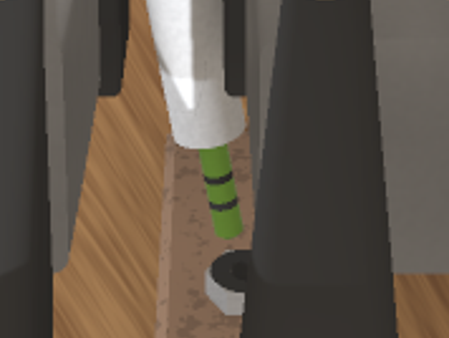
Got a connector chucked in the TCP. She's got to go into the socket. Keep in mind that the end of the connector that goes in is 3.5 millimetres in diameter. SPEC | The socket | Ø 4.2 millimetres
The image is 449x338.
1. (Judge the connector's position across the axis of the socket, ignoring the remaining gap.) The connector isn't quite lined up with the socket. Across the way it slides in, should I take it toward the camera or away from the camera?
away
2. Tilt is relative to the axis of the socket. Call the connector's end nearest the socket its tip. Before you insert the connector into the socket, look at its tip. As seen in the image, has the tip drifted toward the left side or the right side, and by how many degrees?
The right side, 10 degrees
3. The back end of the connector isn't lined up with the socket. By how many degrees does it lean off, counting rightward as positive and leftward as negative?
-10°
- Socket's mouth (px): (247, 270)
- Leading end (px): (229, 233)
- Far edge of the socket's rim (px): (247, 260)
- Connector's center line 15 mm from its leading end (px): (208, 122)
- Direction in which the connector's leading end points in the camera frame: [0.17, 0.94, 0.28]
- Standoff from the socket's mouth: 6.6 mm
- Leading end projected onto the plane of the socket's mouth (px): (229, 281)
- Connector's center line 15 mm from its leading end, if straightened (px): (230, 120)
